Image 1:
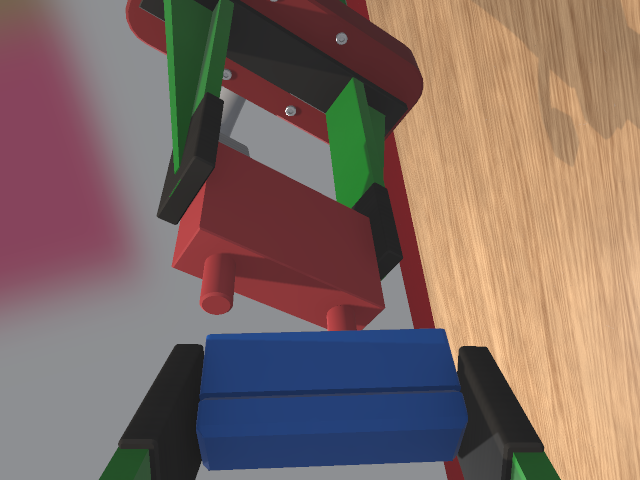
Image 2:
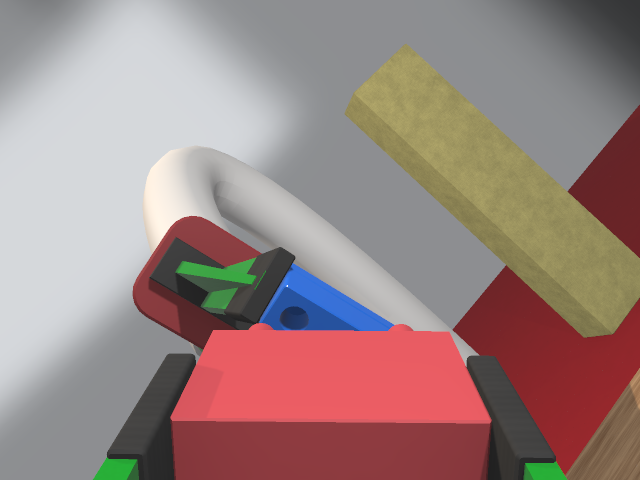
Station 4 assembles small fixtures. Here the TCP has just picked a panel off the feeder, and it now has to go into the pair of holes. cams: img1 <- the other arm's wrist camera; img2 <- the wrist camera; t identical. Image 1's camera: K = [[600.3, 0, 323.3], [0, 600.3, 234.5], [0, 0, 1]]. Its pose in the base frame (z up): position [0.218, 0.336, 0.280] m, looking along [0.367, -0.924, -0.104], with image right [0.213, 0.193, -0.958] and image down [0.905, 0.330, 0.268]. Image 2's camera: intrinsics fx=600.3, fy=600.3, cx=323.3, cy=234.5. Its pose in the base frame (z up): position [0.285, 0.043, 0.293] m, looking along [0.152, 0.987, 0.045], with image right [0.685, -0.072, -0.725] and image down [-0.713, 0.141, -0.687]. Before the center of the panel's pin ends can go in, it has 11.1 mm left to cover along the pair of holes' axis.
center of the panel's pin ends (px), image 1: (283, 331)

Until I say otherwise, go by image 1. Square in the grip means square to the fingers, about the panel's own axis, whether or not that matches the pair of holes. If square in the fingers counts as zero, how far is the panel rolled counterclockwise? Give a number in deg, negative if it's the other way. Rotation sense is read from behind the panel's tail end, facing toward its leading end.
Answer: 0
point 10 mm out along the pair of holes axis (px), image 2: (349, 368)
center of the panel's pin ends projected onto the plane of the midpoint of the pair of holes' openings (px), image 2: (330, 320)
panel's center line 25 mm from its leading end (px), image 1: (283, 261)
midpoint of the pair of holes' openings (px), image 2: (348, 352)
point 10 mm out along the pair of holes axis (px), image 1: (323, 318)

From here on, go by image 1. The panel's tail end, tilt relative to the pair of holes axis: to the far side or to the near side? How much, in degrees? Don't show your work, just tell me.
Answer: 0°

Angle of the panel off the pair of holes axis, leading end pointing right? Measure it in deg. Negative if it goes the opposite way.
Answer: 0
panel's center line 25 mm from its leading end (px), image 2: (330, 380)
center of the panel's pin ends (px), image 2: (330, 336)

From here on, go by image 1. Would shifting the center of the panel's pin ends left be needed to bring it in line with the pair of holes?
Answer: no
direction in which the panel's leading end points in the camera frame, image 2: [0.01, -0.24, 0.97]
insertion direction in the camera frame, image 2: [0.01, -0.24, 0.97]
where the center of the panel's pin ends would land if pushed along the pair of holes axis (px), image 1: (284, 368)
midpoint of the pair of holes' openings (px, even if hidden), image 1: (326, 352)

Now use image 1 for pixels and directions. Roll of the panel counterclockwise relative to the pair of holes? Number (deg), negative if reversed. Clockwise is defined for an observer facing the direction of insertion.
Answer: 32

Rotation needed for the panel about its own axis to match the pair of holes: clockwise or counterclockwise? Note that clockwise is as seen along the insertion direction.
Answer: clockwise

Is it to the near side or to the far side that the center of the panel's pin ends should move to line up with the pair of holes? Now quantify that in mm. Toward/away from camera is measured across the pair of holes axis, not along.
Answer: 5.2 mm to the near side

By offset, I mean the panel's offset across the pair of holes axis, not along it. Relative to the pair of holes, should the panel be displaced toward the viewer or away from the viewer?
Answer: Toward the viewer
